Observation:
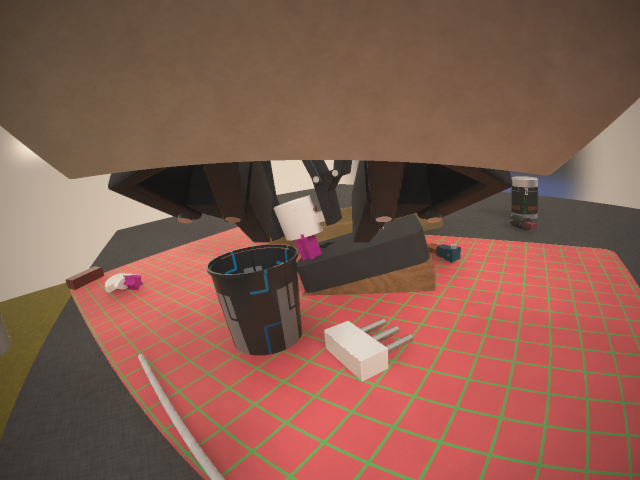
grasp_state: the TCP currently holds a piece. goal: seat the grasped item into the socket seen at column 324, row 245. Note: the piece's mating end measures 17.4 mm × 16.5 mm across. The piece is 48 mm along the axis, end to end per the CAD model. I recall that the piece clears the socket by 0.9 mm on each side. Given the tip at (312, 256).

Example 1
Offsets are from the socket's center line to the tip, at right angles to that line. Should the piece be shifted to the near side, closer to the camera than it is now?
No

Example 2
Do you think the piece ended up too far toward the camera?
Yes

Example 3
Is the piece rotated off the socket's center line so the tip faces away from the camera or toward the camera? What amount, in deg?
Away, 4 deg
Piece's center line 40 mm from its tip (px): (295, 211)
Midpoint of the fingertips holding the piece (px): (306, 229)

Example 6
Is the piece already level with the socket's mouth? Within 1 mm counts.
Yes
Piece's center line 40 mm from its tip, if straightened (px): (295, 210)
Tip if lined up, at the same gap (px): (323, 244)
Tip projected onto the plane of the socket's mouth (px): (313, 257)
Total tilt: 4 deg
